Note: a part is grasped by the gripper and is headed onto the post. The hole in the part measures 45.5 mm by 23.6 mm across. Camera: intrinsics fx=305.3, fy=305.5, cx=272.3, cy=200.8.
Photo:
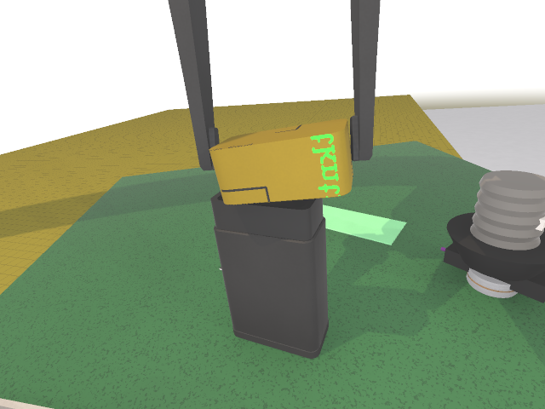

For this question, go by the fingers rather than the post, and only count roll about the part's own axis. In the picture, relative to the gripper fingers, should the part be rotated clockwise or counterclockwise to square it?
It should be rotated counterclockwise.
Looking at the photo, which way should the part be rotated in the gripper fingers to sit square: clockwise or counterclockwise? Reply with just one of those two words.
counterclockwise
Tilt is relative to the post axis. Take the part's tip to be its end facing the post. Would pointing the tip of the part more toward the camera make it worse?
Yes
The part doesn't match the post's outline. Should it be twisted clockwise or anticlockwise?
clockwise
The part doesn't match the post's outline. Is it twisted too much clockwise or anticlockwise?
anticlockwise
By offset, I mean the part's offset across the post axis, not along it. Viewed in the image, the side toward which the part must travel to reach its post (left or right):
Left
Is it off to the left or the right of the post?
right
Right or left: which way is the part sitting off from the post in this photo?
right
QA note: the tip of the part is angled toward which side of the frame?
Right
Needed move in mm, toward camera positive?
-10 mm
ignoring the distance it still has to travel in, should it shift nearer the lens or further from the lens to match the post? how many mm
further from the lens, 10 mm
